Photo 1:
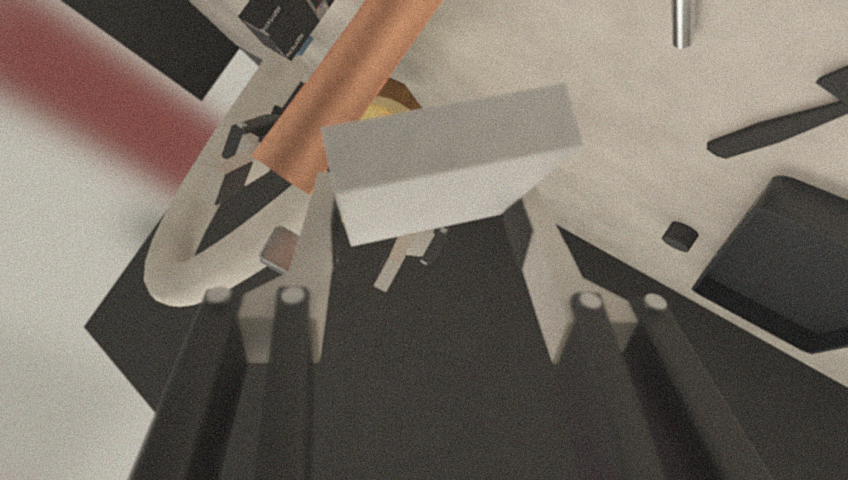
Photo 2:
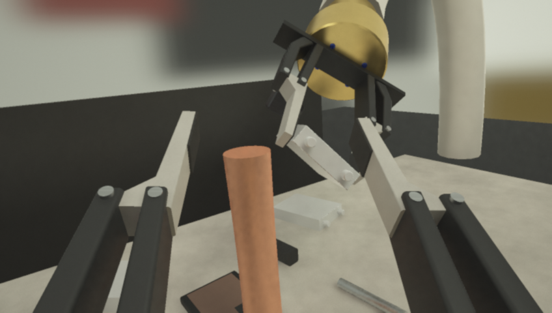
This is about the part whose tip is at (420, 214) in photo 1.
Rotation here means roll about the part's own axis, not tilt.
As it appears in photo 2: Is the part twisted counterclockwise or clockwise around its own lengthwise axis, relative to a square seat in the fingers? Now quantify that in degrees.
Clockwise, 14 degrees
